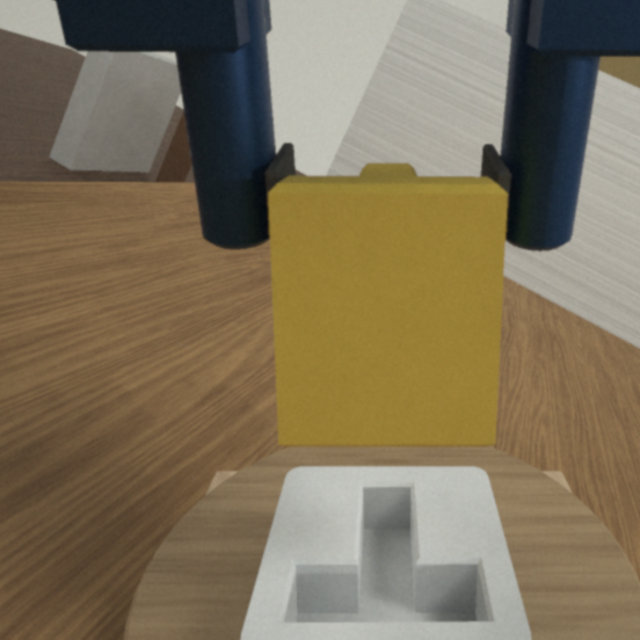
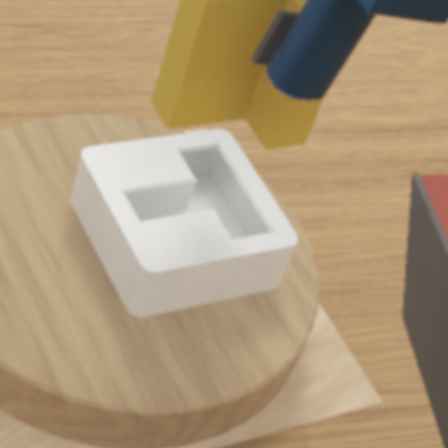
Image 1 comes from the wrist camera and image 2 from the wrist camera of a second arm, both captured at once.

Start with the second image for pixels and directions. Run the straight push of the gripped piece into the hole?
Yes. It's lined up and straight, so slide it straight in.
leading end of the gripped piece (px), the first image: (387, 396)
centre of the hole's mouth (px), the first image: (386, 540)
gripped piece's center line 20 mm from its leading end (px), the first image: (387, 293)
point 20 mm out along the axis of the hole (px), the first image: (387, 448)
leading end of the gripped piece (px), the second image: (217, 111)
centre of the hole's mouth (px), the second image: (189, 195)
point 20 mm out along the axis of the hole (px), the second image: (207, 142)
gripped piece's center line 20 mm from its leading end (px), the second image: (237, 50)
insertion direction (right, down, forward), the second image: [-0.26, 0.70, 0.67]
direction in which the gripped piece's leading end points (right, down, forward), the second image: [-0.27, 0.70, 0.67]
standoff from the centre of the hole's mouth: 30.7 mm
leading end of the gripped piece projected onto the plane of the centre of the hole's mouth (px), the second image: (189, 196)
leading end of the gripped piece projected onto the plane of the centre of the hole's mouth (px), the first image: (386, 540)
